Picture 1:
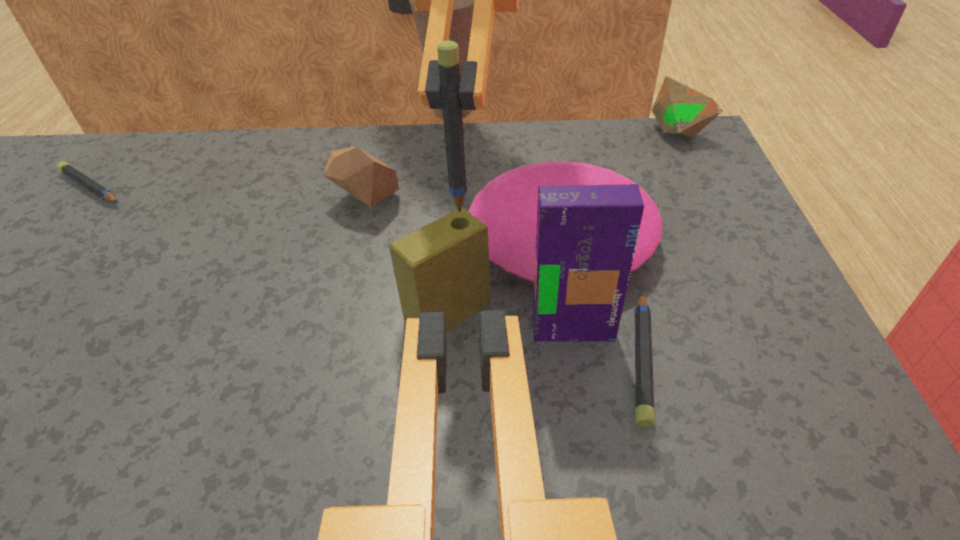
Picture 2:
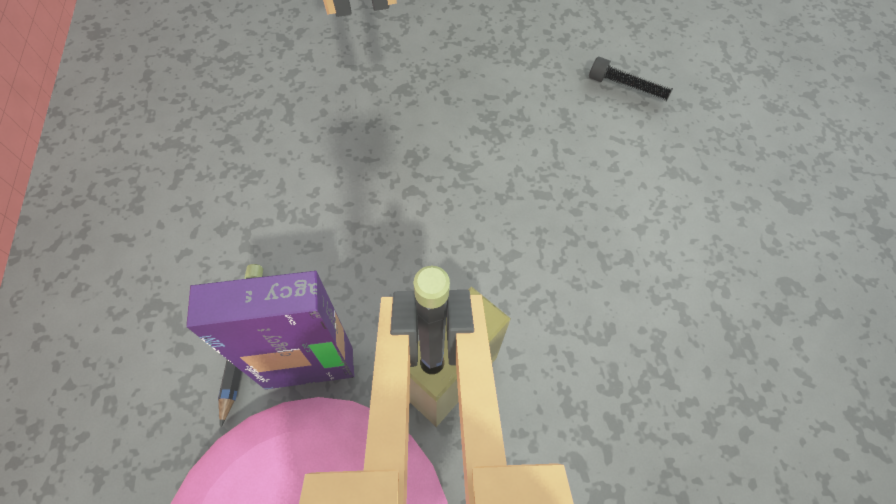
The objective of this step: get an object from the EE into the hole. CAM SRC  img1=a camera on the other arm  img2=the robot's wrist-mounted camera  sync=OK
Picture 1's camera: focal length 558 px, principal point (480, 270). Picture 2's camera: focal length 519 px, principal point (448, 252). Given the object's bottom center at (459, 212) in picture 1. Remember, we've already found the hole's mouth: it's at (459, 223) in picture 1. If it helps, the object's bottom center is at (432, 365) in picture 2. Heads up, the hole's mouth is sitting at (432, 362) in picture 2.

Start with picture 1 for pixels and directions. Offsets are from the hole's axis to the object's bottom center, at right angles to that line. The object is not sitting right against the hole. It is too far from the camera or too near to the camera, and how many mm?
Too far from the camera, by 2.6 mm.
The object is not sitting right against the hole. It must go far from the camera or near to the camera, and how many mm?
Near to the camera, by 2.6 mm.
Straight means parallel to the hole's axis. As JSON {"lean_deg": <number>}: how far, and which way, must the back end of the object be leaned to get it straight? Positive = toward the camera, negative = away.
{"lean_deg": 2}
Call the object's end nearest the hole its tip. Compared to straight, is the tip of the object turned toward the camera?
Yes
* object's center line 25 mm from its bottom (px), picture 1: (456, 171)
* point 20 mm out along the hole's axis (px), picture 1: (457, 192)
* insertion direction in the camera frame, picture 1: [0.04, 0.72, 0.70]
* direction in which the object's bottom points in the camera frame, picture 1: [0.04, 0.74, 0.67]
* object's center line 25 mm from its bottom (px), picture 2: (432, 348)
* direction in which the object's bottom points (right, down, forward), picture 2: [-0.02, 0.44, 0.90]
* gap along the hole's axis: 5.5 mm
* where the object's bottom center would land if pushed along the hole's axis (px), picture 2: (432, 368)
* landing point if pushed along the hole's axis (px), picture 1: (460, 220)
